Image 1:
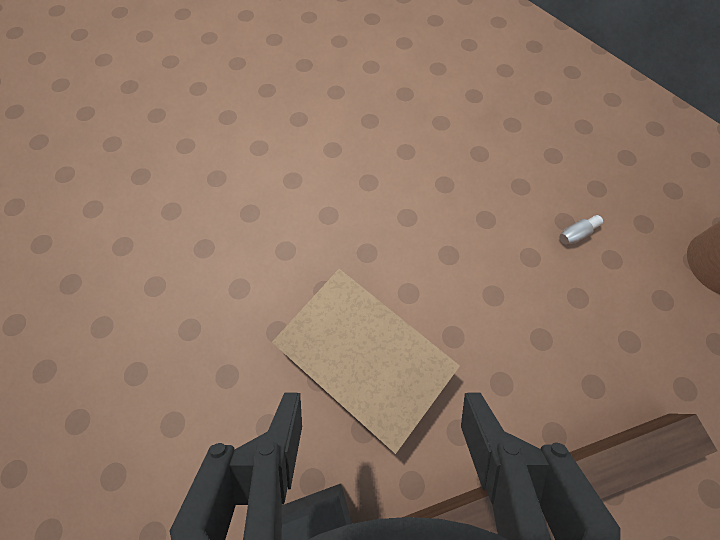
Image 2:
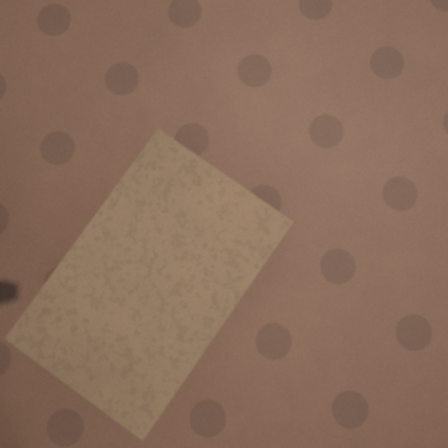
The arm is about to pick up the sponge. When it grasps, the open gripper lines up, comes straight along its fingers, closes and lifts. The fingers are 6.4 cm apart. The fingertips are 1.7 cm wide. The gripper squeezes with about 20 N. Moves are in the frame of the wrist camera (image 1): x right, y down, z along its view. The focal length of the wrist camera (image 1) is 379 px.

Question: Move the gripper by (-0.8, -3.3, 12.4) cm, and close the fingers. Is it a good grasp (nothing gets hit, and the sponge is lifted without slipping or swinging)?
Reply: No.

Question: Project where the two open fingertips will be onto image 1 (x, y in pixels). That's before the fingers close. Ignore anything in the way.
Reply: (316, 301) and (405, 301)
